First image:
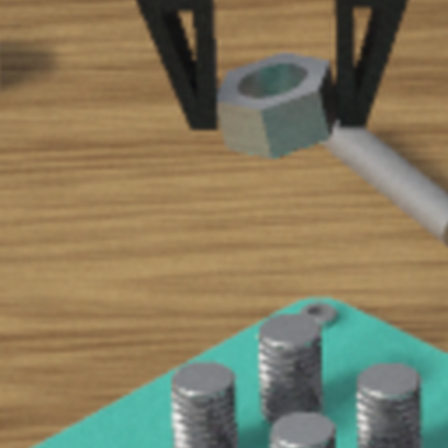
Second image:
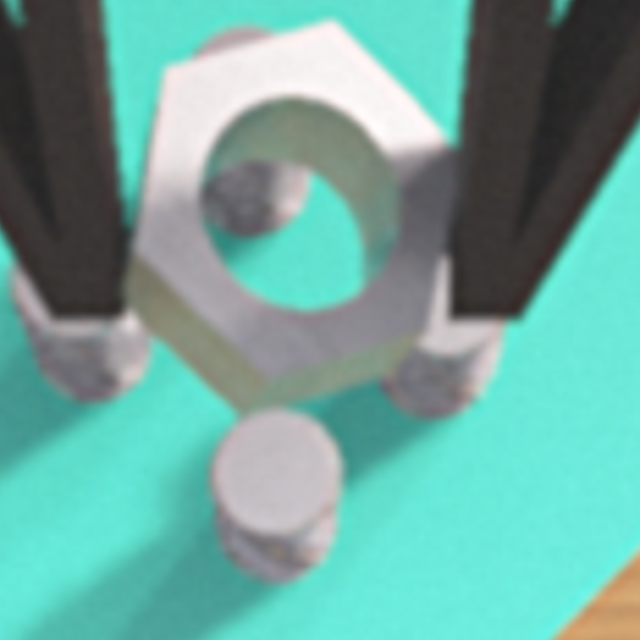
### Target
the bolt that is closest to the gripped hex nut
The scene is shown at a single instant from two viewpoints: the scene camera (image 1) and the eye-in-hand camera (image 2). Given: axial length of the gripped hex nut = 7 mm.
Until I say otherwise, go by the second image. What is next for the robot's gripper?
Swing the gripped hex nut's rear end 11 degrees left and 3 degrees away from the camera, pivoting on its lower end. Shift the gripped hex nut 1.5 mm toward the camera. Then guide it straight on.
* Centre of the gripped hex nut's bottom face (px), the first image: (284, 130)
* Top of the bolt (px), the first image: (289, 328)
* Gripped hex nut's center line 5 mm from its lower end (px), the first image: (275, 94)
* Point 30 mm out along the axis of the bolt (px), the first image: (284, 115)
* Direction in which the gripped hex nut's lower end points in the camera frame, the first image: [0.17, 0.86, 0.48]
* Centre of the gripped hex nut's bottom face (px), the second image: (270, 257)
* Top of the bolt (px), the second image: (275, 472)
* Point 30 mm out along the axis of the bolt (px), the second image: (270, 279)
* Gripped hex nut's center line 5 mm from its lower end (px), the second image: (292, 217)
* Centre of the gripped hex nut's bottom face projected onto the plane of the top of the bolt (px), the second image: (274, 447)
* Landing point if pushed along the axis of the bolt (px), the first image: (289, 335)
